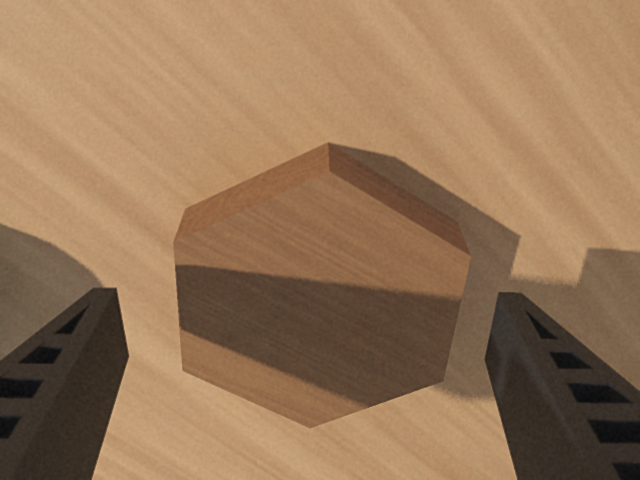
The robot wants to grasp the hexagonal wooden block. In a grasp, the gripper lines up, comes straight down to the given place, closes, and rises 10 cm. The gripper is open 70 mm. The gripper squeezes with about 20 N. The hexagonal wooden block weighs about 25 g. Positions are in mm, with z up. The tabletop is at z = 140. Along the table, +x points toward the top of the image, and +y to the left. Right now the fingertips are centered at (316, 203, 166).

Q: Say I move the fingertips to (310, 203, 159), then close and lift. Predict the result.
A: The fingers miss it, and close on air.
